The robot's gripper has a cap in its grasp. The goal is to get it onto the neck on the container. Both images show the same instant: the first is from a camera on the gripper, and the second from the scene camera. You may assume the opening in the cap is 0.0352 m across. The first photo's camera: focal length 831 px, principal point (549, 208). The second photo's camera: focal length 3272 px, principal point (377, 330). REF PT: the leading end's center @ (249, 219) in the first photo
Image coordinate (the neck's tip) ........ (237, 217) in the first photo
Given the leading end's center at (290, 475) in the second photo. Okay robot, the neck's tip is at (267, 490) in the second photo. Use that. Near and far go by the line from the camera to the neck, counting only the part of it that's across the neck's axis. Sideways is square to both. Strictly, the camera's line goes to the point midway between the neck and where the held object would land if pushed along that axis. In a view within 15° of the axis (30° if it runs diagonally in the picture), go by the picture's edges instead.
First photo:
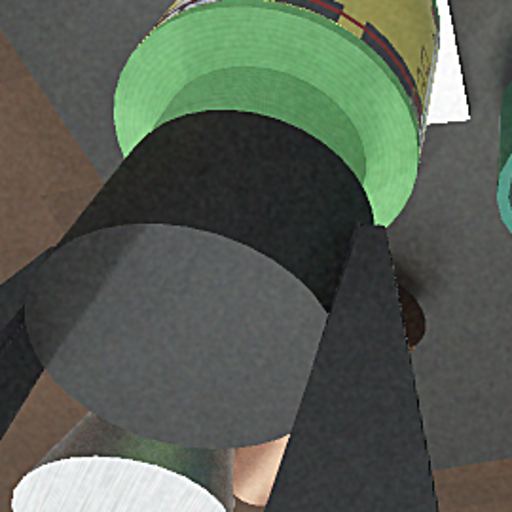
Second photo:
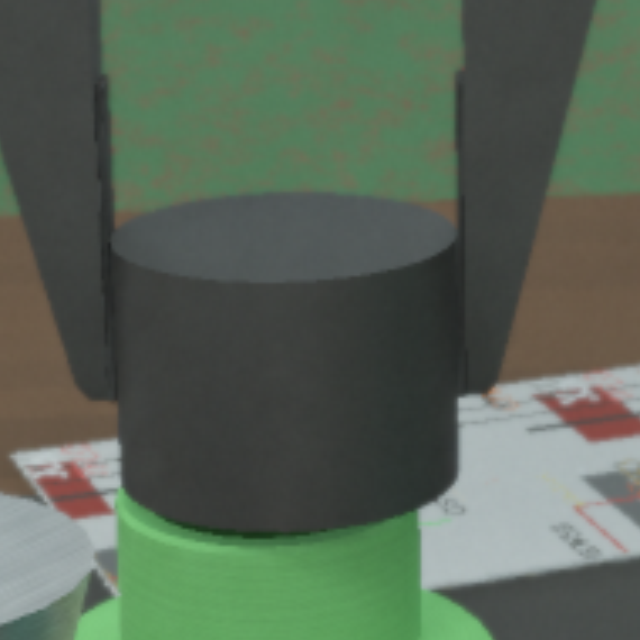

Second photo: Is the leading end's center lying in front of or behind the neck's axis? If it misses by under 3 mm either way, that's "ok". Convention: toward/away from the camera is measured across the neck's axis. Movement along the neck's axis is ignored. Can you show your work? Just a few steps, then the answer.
The second photo: leading end at (290, 475), neck at (267, 490)
The first photo: leading end at (249, 219), neck at (237, 217)
Let g be the gap along the axis, d the offset away from the second photo's camera, and s the offset to the right in the second photo
s ≈ 2.6 mm
In the second photo it looks 1.6 mm out along the axis: 0.93 g + 0.37 d = 1.6
In the first photo it looks -0.4 mm out along the axis: 0.65 g - 0.6 d - 0.46 s = -0.4
Solving: g = 1.6 mm, d = 0.4 mm
Answer: ok
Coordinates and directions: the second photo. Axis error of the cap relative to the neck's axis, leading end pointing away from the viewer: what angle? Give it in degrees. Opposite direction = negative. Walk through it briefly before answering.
Leading end at (290, 475)
20 mm back along its center line: (285, 303)
If it were straight, that would be at (286, 305)
The difference has a component of 2.3 px away from the viewer
At about 2.9 px/mm, that's 2.3 / 2.9 = 0.8 mm
Its tail end leans asin(0.8 / 20) = 2° that way, so its leading end points toward the viewer
Answer: -2
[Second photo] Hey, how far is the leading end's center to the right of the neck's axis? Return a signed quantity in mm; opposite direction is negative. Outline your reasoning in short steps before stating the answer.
Leading end at (290, 475), neck at (267, 490)
Gap along the axis ≈ 1.6 mm
Pushed straight on, it lands at (290, 488)
Its miss has a component of 23.0 px to the right
Scale that way ≈ 8.95 px/mm
Offset = 23.0 / 8.95 = 2.6 mm
Answer: 2.6
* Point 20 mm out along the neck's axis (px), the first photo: (196, 307)
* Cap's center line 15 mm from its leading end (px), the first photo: (219, 282)
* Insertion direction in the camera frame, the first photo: [-0.03, -0.59, 0.80]
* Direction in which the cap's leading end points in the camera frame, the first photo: [-0.02, -0.56, 0.83]
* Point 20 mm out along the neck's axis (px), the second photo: (263, 320)
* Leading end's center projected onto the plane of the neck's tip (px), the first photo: (252, 213)
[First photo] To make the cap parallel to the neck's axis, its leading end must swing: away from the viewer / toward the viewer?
Toward
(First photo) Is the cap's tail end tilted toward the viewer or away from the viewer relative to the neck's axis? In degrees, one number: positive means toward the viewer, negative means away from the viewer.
2
